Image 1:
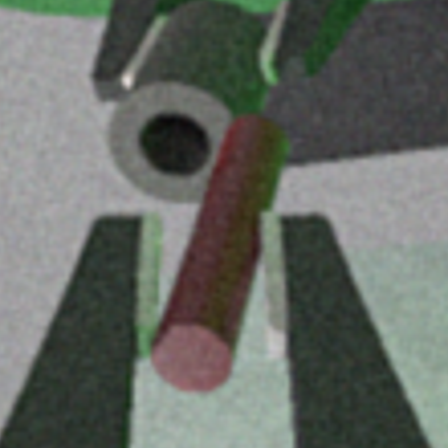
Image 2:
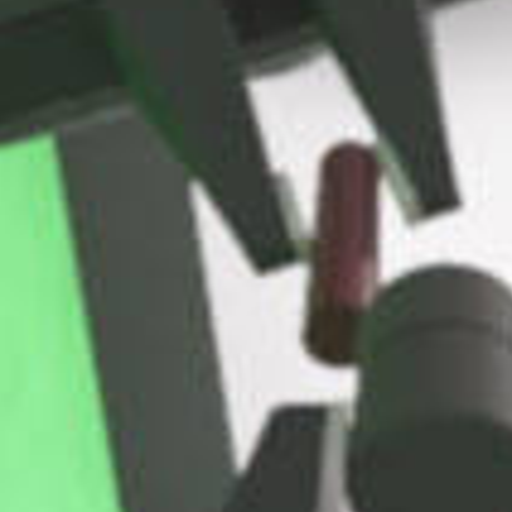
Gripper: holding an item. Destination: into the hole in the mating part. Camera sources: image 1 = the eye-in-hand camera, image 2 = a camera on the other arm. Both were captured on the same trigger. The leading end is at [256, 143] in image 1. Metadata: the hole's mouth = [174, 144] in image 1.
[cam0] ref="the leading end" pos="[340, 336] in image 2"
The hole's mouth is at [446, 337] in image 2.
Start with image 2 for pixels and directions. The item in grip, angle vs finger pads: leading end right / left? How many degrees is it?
11° left
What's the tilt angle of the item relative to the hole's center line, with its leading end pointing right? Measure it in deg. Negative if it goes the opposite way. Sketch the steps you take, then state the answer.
Leading end at [340, 336]
30 mm back along its center line: [347, 215]
If it were straight, that would be at [352, 214]
The difference has a component of 5.6 px left
At about 7.76 px/mm, that's 5.6 / 7.76 = 0.7 mm
Its rear end leans asin(0.7 / 30) = 1° that way, so its leading end points right
Final answer: 1
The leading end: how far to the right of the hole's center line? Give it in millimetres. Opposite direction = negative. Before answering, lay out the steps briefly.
Leading end at [340, 336], hole at [446, 337]
Gap along the axis ≈ 1.2 mm
Pushed straight in, it lands at [339, 342]
Its miss has a component of 106.3 px left
Scale that way ≈ 9.05 px/mm
Offset = 106.3 / 9.05 = 11.7 mm
Final answer: -11.7
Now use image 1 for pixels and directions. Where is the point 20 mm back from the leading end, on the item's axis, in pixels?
[230, 227]
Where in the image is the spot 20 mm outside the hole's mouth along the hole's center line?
[137, 226]
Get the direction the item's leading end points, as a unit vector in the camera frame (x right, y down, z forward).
[0.18, -0.41, 0.89]
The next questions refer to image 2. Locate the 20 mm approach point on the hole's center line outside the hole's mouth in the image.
[444, 251]
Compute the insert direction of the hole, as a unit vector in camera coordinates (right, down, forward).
[0.01, 0.41, -0.91]
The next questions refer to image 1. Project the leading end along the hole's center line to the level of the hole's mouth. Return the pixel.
[257, 138]
